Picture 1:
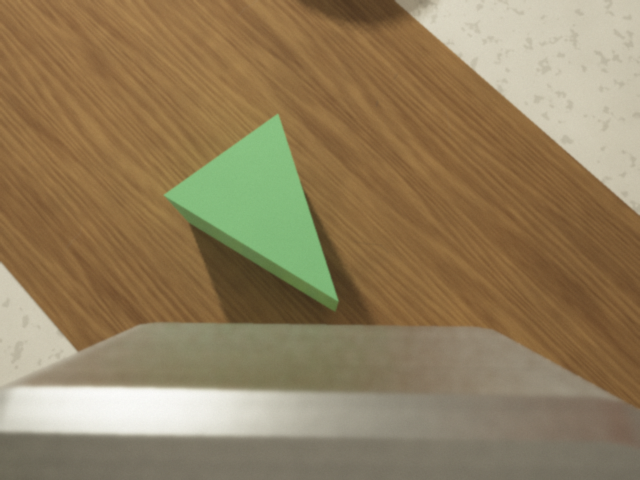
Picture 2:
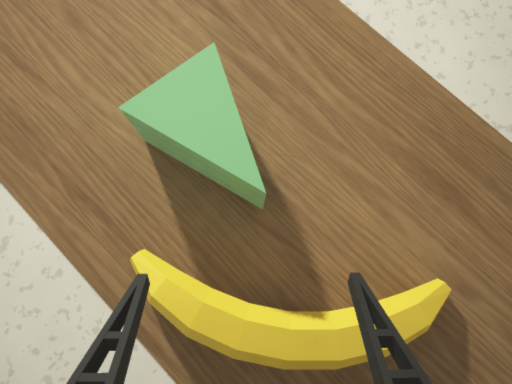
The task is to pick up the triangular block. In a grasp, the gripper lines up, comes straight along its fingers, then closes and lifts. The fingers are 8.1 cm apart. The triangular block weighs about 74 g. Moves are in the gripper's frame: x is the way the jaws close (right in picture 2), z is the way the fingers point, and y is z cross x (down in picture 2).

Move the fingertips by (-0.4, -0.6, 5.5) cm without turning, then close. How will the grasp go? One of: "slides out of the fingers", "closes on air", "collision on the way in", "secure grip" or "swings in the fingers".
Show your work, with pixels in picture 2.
Open fingertips: (163, 186) and (318, 186)
Their height above the table: 1.2 cm
Way in: clear.
The fingers overlap it by 1.4 cm from their tips.
Width at the pads: 1.9 cm
Once gripped, the pads press on it about 20° from head-on.
Weight: about 74 g
Center of mass: (204, 129)
The pads can hold that.
Answer: secure grip

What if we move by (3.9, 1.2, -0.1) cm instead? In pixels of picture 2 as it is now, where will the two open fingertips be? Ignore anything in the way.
(246, 298) and (435, 297)

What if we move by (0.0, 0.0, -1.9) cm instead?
(136, 321) and (360, 319)

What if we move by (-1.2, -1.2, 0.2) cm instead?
(111, 254) and (321, 253)

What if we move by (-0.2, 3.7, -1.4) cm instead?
(151, 359) and (336, 357)
